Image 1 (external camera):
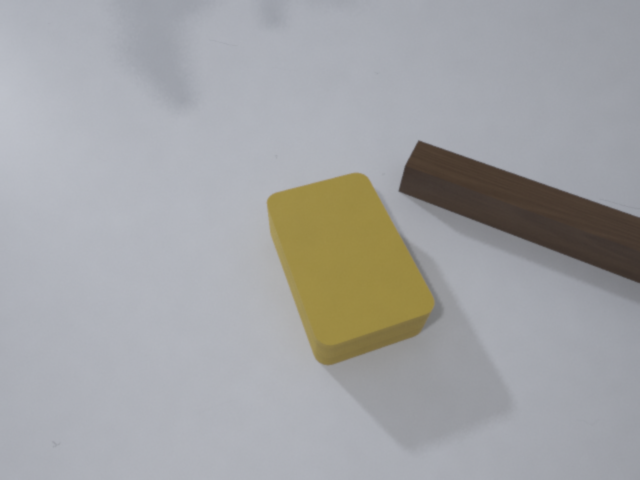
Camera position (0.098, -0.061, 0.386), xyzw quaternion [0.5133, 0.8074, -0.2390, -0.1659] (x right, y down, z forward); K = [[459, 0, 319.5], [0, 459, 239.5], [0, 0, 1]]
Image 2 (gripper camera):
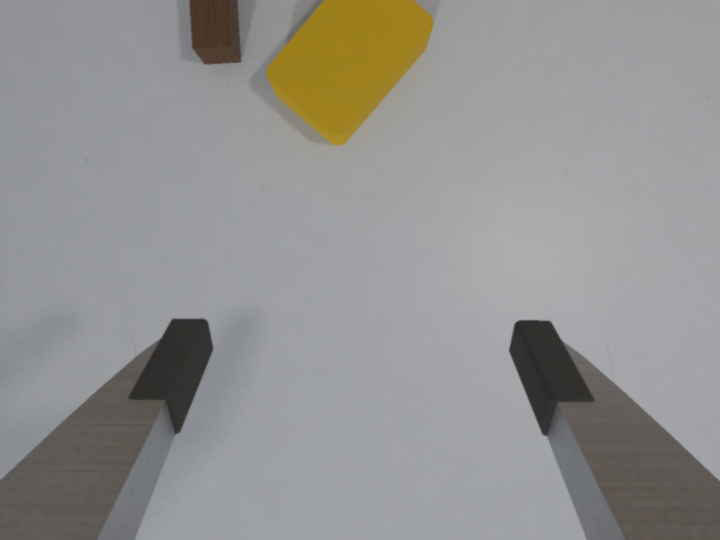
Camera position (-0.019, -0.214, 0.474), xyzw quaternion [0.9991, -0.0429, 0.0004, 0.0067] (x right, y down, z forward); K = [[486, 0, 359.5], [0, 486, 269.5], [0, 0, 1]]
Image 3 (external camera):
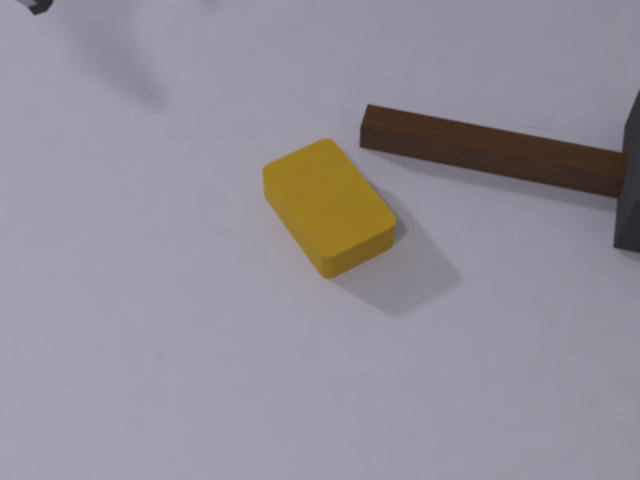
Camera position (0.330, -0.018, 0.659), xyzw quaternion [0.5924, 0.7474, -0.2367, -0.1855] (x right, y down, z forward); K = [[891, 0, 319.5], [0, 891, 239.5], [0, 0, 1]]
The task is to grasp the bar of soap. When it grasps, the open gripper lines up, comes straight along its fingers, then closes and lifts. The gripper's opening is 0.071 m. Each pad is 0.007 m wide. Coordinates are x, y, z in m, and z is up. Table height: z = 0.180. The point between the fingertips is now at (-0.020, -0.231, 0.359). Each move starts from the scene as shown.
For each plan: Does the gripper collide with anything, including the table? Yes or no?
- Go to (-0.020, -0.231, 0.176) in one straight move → Yes
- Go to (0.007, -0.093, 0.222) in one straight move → No
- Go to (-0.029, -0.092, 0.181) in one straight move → Yes
